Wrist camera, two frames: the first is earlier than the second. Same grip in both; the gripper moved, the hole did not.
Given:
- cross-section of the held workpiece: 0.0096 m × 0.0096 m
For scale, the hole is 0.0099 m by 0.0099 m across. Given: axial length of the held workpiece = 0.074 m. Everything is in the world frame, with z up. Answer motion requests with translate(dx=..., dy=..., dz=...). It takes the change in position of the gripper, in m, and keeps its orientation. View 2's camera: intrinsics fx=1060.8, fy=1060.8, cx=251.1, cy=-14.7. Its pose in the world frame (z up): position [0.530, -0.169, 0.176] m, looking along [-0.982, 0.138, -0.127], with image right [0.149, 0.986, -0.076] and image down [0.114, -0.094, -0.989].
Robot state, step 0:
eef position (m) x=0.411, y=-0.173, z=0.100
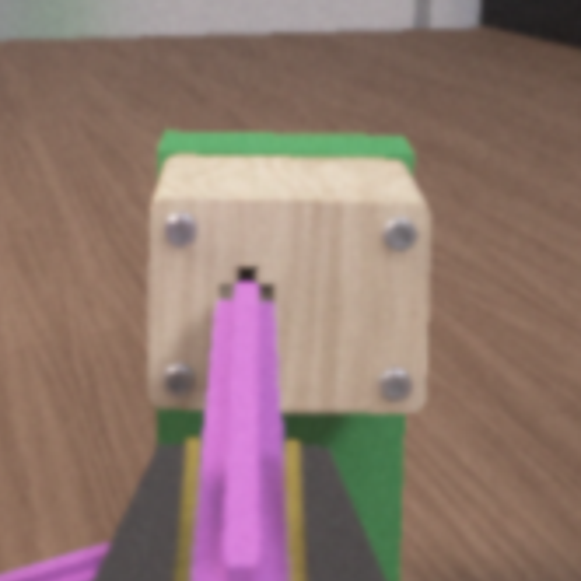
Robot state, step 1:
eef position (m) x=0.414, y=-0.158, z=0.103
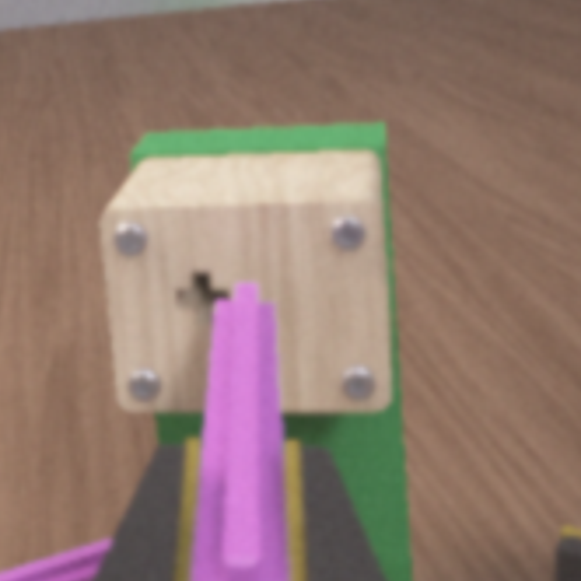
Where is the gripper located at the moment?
x=0.414, y=-0.158, z=0.103
